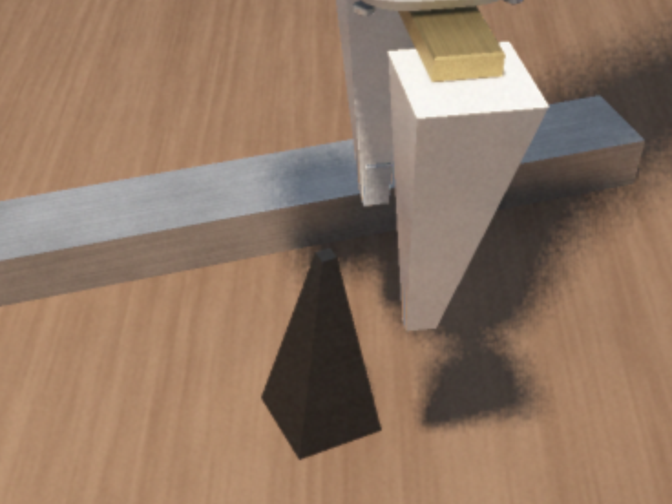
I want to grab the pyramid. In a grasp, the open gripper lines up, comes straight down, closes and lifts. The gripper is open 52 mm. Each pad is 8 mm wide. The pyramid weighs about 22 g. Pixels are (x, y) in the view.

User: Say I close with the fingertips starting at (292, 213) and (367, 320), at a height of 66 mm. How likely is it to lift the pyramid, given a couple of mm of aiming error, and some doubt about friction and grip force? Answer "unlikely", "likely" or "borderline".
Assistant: borderline
